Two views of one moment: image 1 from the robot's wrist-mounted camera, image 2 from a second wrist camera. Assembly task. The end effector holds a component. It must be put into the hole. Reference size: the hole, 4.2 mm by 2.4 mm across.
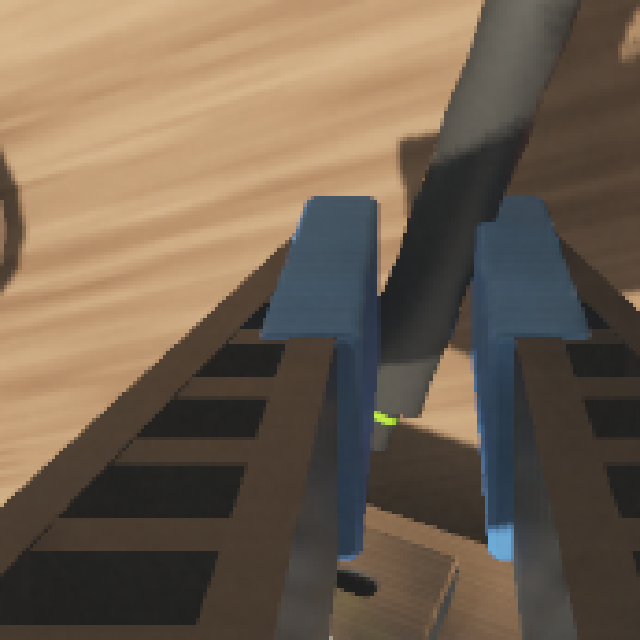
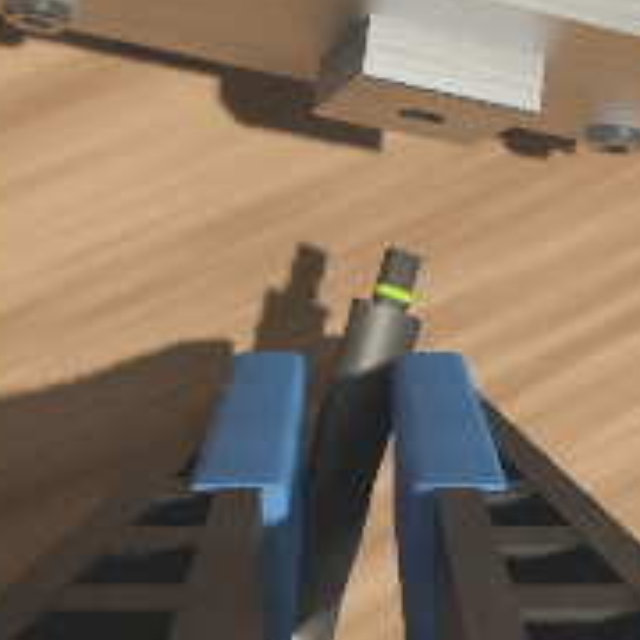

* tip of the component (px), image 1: (369, 440)
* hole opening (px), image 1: (355, 582)
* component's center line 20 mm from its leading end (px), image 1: (427, 284)
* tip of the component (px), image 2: (404, 253)
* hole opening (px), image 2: (421, 116)
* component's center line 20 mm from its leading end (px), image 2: (346, 456)
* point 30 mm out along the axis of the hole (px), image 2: (382, 441)
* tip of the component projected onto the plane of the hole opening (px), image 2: (418, 134)
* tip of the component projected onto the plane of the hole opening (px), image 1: (357, 529)
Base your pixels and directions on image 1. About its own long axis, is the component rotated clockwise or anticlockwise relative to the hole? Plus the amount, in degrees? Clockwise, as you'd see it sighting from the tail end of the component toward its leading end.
Unclear from this view: probably between 24 degrees clockwise and 5 degrees anticlockwise. A closer look or another angle would help.
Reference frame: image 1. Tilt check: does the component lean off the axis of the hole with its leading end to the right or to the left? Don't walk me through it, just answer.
left
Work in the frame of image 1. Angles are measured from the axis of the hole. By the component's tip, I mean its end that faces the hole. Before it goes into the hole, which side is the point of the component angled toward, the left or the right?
It's angled toward the left.
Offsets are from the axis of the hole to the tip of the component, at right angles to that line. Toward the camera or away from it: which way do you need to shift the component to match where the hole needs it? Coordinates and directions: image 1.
Toward
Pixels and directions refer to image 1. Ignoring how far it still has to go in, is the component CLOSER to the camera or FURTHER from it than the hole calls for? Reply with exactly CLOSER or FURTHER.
FURTHER
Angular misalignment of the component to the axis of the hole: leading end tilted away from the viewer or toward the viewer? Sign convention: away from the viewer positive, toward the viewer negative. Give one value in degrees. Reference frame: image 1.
2
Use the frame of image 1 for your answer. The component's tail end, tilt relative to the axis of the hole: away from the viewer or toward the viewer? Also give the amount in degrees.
2 degrees toward
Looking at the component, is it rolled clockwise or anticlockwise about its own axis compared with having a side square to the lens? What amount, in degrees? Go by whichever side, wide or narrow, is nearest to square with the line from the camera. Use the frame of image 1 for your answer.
Hard to tell from this view: probably between 21 degrees clockwise and 8 degrees anticlockwise. I'd look again from closer, or from another side.
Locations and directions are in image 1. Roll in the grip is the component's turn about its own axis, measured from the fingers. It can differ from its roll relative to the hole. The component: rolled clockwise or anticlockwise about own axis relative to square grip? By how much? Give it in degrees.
Can't tell exactly from this view: somewhere between 25 degrees clockwise and 4 degrees anticlockwise. I'd look again from closer, or from another side.
